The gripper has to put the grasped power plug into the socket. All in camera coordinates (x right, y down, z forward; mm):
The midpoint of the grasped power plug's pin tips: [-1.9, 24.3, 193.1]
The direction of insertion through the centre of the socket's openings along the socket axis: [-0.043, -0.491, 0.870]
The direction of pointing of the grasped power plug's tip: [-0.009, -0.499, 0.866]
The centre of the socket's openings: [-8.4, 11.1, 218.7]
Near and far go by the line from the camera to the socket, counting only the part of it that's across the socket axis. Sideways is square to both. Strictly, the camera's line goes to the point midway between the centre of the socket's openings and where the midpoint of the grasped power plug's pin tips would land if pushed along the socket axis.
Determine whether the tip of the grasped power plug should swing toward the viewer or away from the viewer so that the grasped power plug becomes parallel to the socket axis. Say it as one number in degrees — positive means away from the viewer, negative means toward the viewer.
+0.5

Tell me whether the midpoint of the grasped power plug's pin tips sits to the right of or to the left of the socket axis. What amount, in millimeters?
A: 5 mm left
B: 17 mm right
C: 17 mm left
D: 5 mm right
D

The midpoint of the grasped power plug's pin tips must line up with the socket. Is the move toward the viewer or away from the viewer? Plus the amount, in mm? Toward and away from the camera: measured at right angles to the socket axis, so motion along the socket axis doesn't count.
away, 1 mm

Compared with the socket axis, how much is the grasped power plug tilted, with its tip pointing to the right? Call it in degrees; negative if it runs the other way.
+2.0
